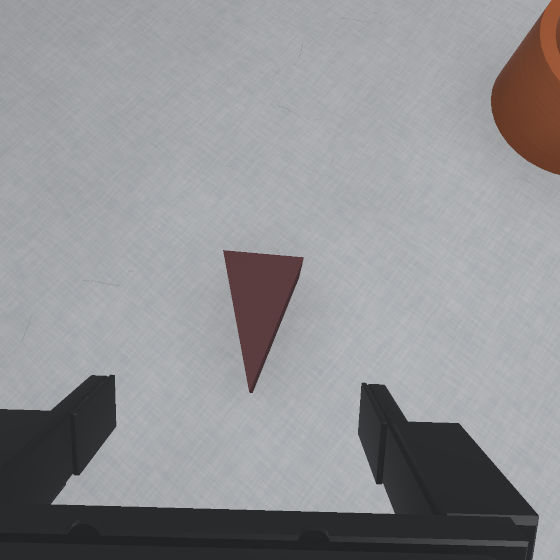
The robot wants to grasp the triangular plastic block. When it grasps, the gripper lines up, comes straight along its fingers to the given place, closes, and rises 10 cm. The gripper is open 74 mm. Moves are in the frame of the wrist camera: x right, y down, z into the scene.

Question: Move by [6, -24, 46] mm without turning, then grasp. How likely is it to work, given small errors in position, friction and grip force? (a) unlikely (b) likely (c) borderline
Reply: a

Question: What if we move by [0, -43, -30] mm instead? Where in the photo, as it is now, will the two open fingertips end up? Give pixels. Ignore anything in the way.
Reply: [62, 253] and [383, 264]

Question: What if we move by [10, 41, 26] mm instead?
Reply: [173, 492] and [374, 497]

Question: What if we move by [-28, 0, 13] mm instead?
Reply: [49, 389] and [269, 396]
